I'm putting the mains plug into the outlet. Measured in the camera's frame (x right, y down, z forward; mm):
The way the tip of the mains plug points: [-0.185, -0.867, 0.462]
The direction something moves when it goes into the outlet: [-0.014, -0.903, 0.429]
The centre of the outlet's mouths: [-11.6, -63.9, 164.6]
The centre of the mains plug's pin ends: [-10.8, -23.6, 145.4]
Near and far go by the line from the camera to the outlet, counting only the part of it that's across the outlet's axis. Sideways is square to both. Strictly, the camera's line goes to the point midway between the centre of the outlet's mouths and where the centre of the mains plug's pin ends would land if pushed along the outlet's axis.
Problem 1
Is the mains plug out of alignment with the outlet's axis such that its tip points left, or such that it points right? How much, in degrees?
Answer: left, 10 degrees
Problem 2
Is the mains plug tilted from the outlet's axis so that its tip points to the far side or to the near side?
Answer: far side
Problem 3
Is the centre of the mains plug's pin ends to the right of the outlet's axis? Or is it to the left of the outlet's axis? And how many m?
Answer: right, 0.0001 m
